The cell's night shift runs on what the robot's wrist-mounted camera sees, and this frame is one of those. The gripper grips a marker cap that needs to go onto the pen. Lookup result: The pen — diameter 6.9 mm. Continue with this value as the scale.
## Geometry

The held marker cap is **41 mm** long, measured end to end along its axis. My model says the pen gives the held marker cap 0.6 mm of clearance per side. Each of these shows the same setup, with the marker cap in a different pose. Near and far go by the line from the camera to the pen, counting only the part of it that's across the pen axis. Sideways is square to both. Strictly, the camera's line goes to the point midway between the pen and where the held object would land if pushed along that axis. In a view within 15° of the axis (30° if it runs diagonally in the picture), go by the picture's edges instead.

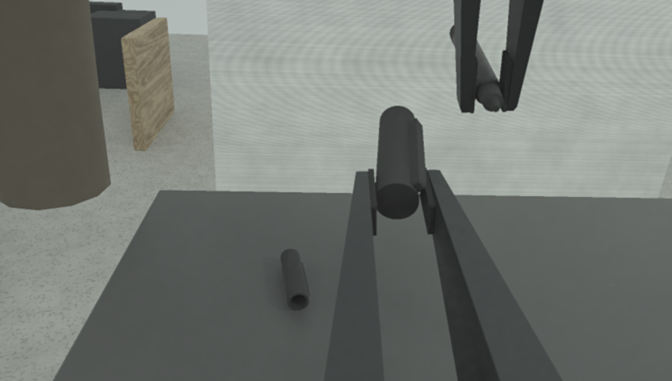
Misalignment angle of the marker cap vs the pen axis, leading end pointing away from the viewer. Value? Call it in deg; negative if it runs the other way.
-1
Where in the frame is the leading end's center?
(397, 121)
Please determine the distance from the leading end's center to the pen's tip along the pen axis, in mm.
3 mm

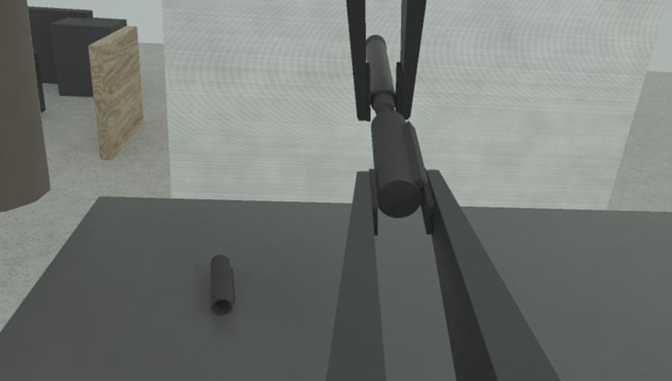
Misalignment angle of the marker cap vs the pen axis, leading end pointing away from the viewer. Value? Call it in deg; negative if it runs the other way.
0
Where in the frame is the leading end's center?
(388, 126)
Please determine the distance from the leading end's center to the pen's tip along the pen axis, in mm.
7 mm

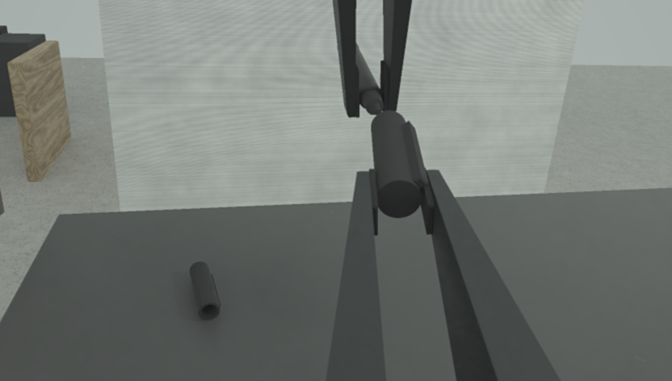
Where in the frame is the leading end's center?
(388, 126)
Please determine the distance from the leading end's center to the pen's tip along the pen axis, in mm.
19 mm

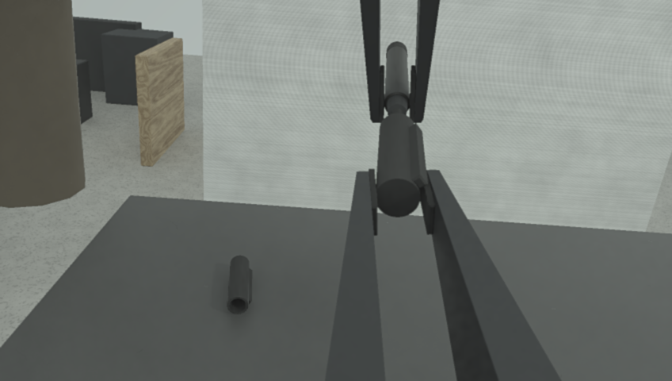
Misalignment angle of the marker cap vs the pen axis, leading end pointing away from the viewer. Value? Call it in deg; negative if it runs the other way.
0
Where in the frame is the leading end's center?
(397, 129)
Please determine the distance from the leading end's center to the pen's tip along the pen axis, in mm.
9 mm

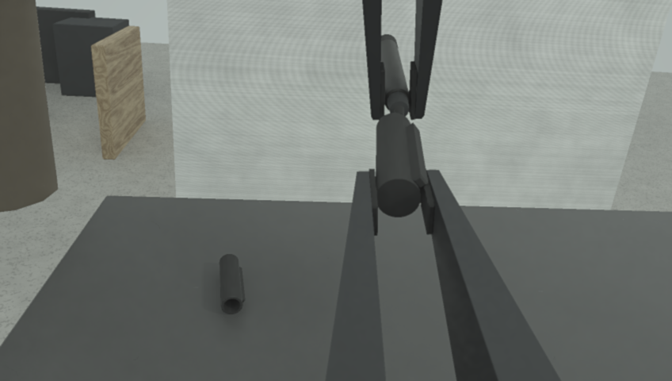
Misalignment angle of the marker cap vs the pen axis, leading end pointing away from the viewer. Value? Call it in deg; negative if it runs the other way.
2
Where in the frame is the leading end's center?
(393, 128)
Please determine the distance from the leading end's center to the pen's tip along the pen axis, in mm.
8 mm

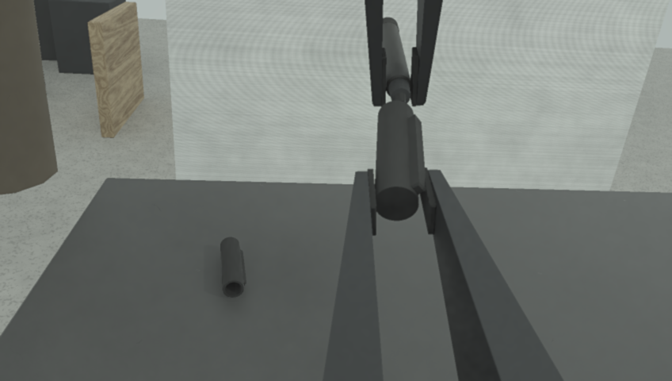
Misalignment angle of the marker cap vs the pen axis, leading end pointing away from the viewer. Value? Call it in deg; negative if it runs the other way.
-4
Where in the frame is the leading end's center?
(395, 115)
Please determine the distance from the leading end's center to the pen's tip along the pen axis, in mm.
9 mm
